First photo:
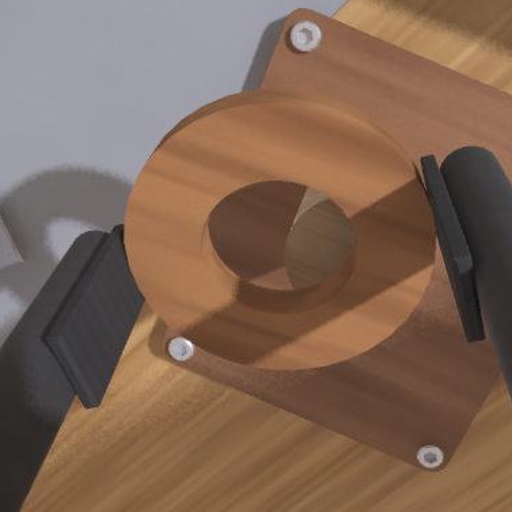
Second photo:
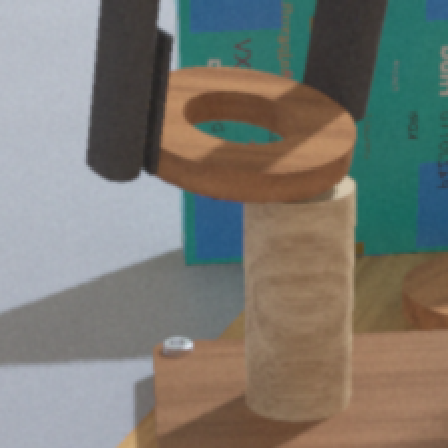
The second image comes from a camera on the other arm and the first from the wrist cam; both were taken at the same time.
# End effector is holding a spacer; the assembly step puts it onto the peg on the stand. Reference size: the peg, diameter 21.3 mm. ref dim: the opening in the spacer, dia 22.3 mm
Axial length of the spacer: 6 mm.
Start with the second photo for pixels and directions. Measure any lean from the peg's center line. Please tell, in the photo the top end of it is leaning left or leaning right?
right
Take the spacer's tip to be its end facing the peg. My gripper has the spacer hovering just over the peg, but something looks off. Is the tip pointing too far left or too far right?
Too far left.
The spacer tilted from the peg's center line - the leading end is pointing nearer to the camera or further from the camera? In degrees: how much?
9.2 deg further
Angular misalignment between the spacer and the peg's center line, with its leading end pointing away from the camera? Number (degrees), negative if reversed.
9.2
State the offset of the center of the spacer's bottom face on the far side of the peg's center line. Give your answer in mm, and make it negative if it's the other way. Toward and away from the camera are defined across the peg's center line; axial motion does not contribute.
1.8
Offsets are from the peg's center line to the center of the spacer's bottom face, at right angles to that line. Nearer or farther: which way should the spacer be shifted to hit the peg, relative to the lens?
Nearer
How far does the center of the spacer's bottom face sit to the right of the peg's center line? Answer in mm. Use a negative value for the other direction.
-12.1
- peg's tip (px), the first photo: (349,259)
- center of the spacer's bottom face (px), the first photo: (281,229)
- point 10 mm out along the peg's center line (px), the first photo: (346,283)
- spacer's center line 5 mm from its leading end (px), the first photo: (279,246)
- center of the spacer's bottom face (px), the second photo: (235,147)
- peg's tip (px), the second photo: (299,185)
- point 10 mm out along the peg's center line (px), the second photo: (299,133)
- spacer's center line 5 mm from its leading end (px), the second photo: (239,123)
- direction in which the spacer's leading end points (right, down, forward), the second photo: [-0.10, 0.76, 0.64]
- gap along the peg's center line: 7.1 mm
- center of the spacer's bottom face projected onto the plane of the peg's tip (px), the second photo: (236,183)
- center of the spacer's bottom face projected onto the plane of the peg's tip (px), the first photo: (287,215)
